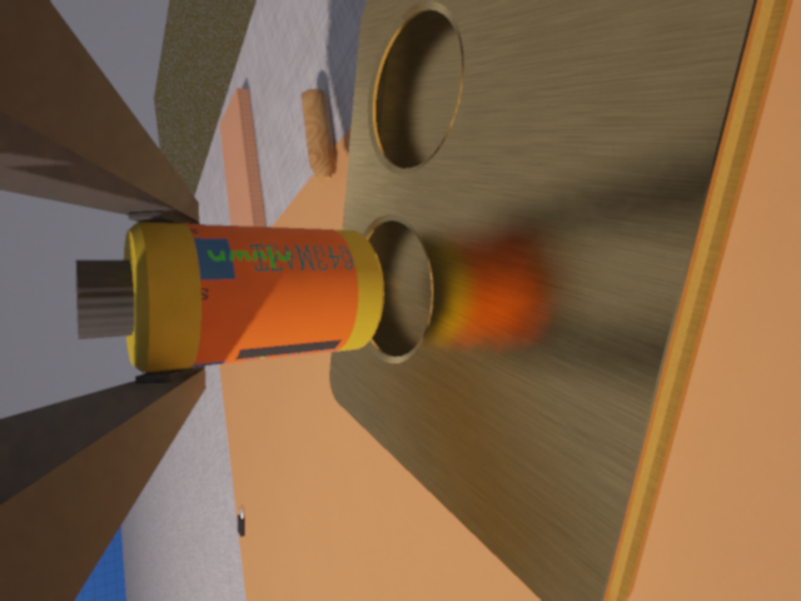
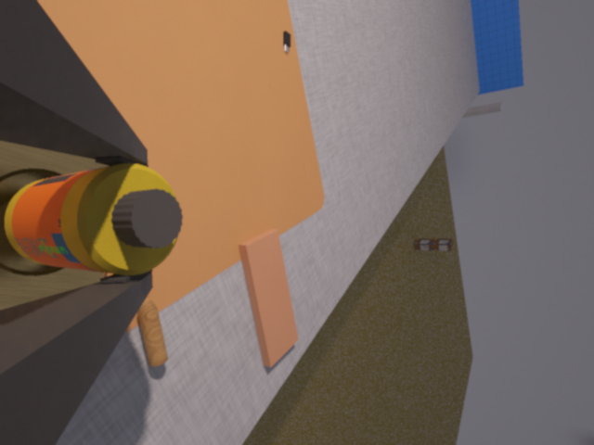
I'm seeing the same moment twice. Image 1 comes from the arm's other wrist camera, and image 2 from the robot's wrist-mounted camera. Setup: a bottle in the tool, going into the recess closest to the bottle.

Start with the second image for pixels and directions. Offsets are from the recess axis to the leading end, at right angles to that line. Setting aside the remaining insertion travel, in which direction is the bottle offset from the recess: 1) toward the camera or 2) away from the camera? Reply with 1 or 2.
2
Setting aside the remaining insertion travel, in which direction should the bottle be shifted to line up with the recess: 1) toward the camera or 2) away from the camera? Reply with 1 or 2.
1
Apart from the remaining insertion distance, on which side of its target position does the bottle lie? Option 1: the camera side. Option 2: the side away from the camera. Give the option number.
2
